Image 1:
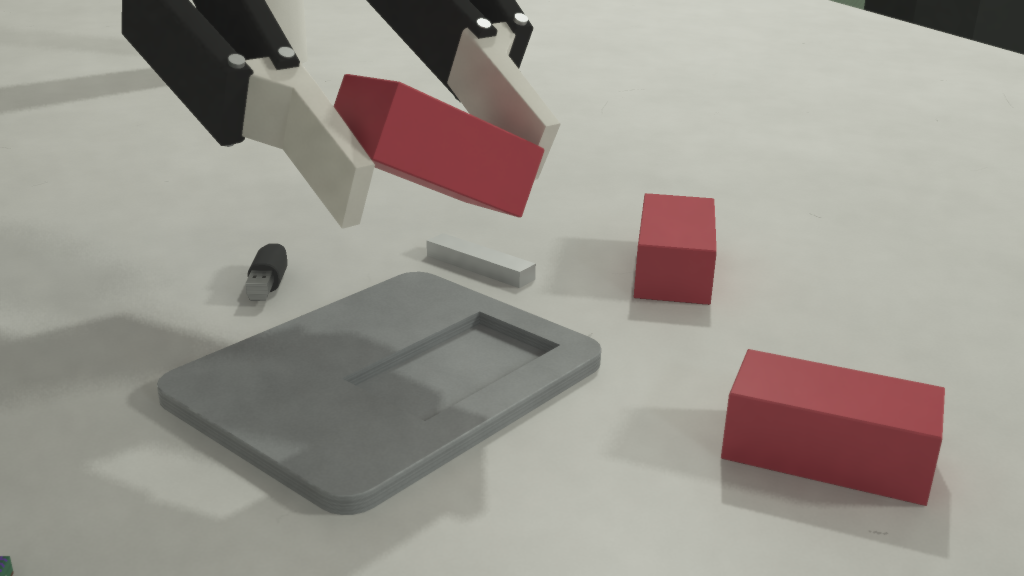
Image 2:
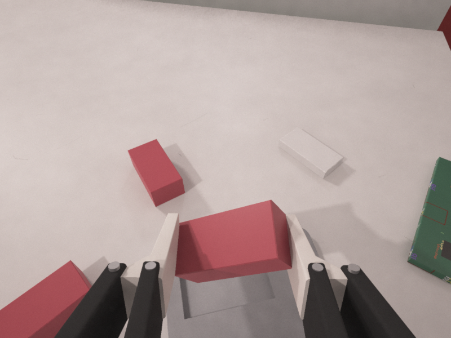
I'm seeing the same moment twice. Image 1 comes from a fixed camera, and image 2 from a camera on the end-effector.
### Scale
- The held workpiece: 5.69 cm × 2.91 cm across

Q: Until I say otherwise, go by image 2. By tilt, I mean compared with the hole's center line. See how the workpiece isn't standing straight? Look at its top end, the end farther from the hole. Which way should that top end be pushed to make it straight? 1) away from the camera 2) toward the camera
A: 1
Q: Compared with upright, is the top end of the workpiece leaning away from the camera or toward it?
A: toward
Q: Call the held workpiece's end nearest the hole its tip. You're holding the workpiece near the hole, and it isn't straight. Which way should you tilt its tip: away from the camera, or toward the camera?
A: toward
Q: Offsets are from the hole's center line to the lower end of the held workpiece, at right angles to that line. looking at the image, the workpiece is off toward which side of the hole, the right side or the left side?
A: the right side
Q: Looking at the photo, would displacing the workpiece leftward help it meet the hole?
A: Yes
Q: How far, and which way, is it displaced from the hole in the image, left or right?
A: 10 mm right
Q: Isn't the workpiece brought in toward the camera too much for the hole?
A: Yes
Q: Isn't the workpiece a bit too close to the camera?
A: Yes
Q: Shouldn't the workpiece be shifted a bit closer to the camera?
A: No
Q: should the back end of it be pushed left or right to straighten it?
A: right
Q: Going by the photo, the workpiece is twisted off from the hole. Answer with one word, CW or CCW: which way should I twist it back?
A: CCW
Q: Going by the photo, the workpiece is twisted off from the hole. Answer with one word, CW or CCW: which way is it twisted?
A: CW
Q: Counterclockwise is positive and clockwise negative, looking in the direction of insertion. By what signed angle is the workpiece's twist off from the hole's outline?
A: -13°
